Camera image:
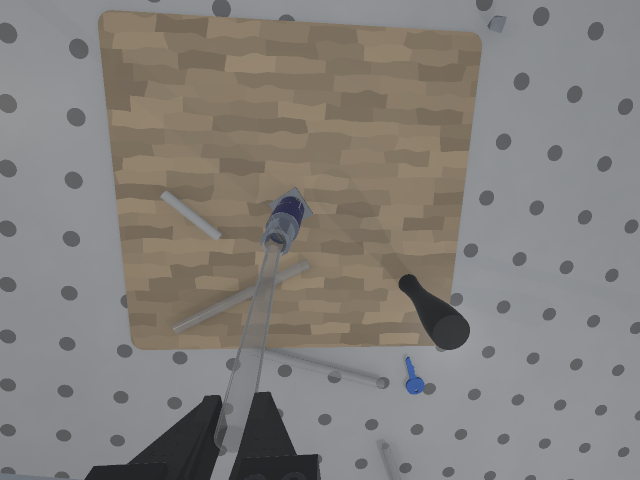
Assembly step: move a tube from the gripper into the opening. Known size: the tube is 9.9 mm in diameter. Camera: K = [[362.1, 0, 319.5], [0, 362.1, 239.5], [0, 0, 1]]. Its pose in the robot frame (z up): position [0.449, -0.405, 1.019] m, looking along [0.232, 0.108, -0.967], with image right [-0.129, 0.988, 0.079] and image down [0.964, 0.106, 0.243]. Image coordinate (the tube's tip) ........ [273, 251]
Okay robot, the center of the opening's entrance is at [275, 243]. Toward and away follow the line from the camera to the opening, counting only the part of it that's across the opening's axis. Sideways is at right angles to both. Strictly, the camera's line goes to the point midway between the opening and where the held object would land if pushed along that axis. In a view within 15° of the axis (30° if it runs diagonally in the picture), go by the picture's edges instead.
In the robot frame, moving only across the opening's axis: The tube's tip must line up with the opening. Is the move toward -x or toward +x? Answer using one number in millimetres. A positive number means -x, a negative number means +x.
2.1
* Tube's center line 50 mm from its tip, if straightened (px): [259, 282]
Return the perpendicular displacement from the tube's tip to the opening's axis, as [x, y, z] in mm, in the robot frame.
[-2.1, -0.2, 0.1]
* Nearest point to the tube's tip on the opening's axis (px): [273, 249]
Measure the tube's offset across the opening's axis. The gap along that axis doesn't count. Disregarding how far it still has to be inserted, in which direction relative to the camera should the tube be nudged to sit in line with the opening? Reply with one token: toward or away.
toward
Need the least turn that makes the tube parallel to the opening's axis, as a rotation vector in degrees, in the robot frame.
[4, 1, 0]
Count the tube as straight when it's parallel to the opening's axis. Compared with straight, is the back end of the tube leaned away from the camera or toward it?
Toward the camera
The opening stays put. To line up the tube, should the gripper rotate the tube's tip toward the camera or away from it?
Rotate the tip 2° toward the camera.
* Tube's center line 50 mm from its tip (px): [266, 282]
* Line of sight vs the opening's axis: 20°
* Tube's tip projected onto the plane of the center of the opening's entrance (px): [275, 246]
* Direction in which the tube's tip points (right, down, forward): [-0.05, -0.30, 0.95]
